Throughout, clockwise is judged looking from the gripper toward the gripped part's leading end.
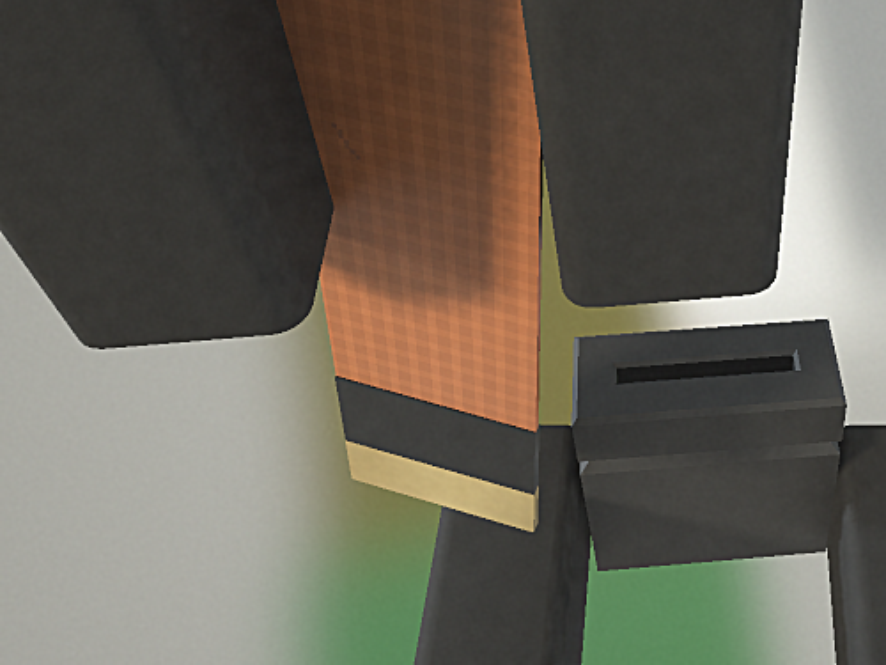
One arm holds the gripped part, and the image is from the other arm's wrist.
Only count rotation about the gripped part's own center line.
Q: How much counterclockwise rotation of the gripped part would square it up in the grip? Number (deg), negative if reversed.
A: +20
